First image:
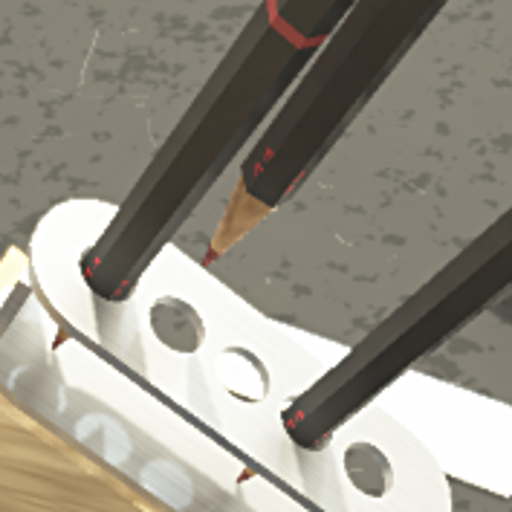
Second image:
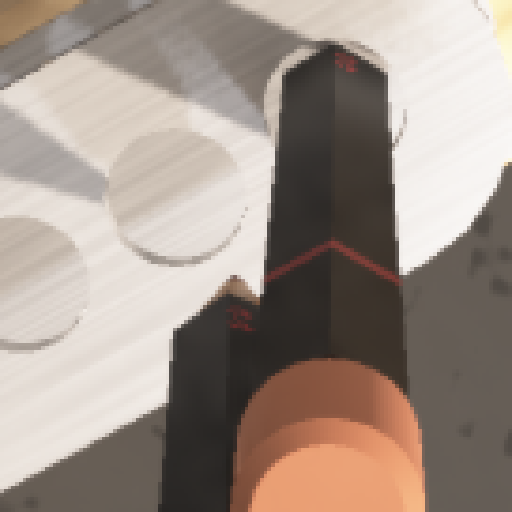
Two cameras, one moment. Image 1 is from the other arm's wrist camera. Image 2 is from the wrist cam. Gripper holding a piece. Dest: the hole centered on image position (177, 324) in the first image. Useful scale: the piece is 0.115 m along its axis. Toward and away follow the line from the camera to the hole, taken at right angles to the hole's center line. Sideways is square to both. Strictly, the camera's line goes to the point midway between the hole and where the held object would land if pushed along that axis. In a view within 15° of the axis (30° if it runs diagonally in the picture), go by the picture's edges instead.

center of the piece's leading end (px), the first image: [203, 265]
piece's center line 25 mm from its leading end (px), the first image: [280, 163]
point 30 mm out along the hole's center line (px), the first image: [270, 216]
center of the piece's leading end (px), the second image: [235, 281]
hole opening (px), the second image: [175, 198]
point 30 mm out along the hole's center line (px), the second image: [150, 304]
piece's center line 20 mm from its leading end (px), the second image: [234, 354]
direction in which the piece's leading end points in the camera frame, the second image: [-0.02, -0.25, 0.97]
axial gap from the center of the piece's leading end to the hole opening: 8.4 mm
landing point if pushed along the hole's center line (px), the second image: [238, 252]
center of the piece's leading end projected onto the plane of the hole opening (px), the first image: [180, 293]
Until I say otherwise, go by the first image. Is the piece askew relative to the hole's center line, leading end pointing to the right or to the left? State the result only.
right
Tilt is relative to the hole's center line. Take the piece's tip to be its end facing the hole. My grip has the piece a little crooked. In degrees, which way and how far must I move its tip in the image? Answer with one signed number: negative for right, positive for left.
2°
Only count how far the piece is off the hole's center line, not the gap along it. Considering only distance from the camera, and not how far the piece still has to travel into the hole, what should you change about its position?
Move it closer to the camera
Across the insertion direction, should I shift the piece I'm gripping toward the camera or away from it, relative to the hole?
I should shift it toward the camera.
